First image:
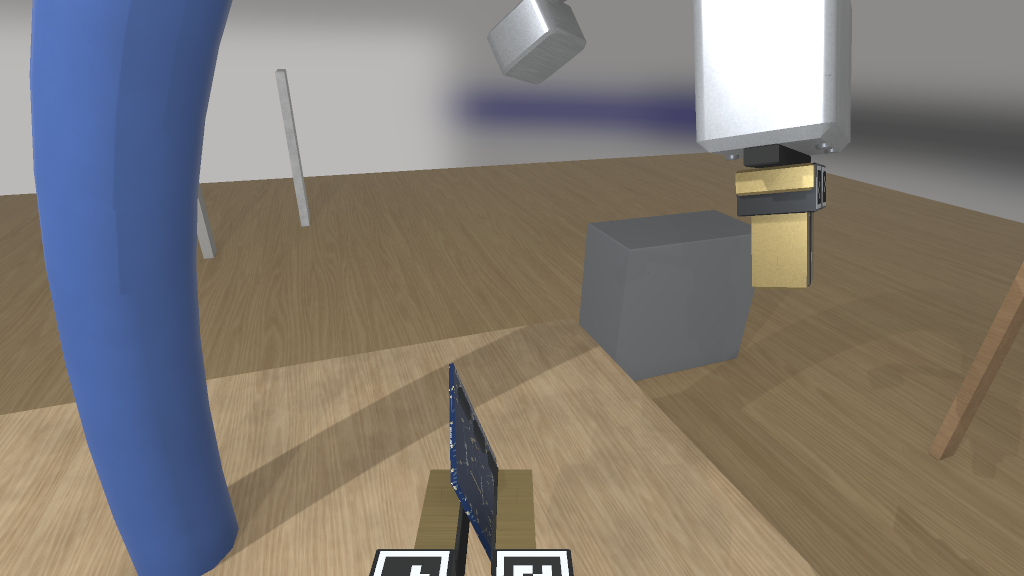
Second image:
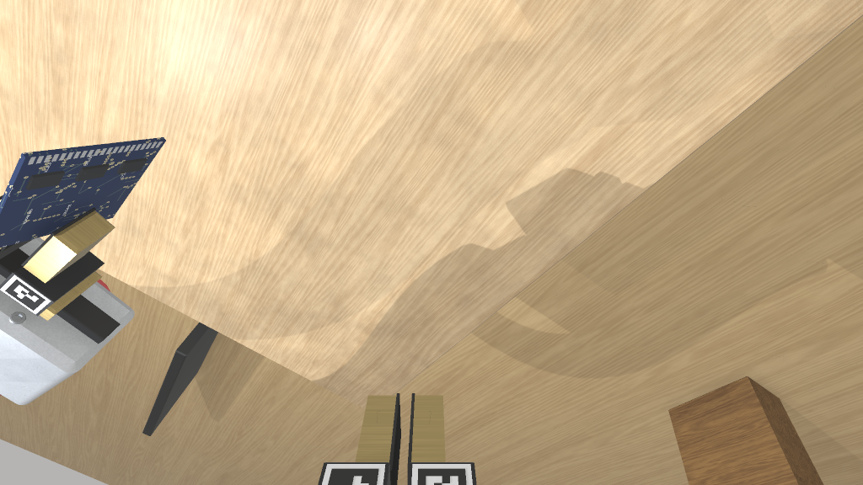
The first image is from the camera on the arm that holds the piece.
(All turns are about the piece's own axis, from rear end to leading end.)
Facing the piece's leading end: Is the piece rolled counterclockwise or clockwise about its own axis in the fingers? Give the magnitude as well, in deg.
Clockwise, 18°

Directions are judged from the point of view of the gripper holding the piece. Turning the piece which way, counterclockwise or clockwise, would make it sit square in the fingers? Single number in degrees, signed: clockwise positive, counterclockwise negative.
18
